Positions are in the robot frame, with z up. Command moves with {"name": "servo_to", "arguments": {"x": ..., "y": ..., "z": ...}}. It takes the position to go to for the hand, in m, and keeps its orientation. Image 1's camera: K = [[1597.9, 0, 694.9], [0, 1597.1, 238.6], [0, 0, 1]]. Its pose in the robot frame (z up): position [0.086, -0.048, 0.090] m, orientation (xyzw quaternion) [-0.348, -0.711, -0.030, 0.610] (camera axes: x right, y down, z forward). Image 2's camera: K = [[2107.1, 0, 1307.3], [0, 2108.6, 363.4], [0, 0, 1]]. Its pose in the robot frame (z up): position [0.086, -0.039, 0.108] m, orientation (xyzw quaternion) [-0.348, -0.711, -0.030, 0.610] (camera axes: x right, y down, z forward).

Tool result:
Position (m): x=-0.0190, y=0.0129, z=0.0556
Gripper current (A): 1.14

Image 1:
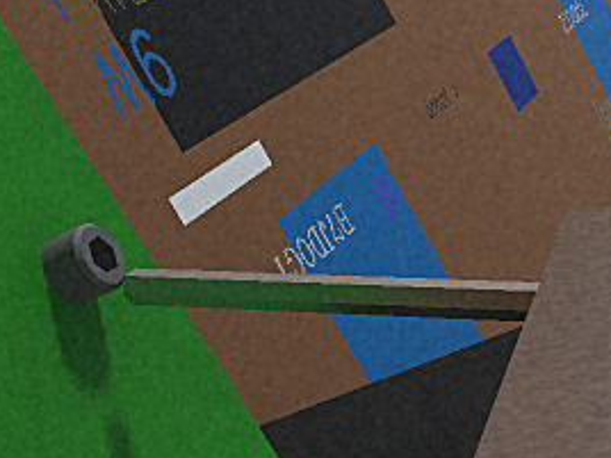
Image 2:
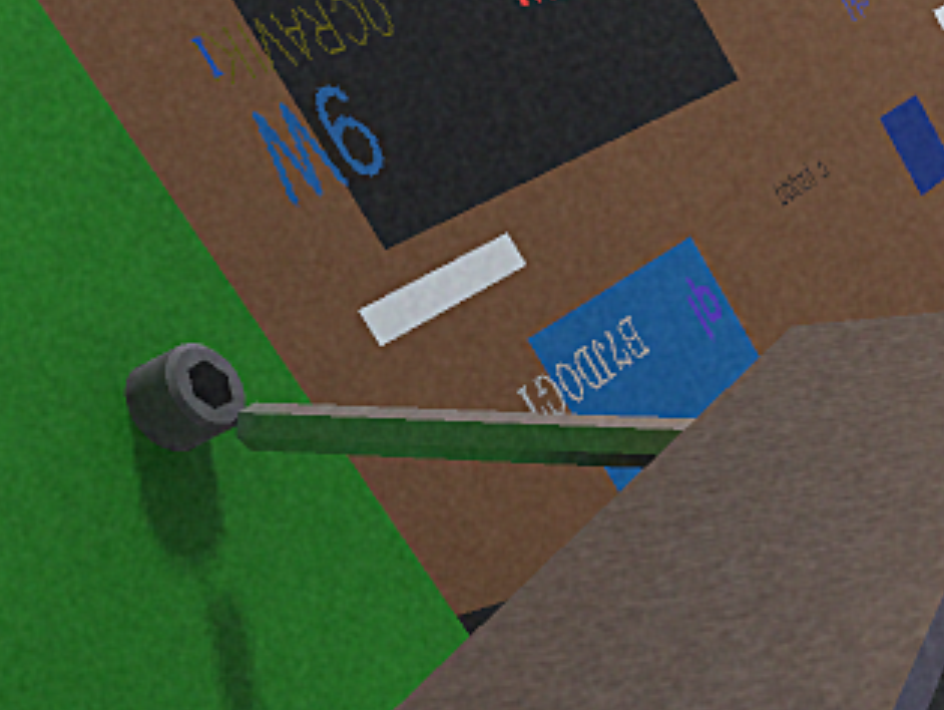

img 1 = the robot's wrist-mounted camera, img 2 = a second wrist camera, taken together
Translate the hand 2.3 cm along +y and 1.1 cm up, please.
{"name": "servo_to", "arguments": {"x": -0.0190, "y": 0.0359, "z": 0.0666}}
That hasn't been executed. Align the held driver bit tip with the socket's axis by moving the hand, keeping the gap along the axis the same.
{"name": "servo_to", "arguments": {"x": -0.0197, "y": 0.0095, "z": 0.0556}}
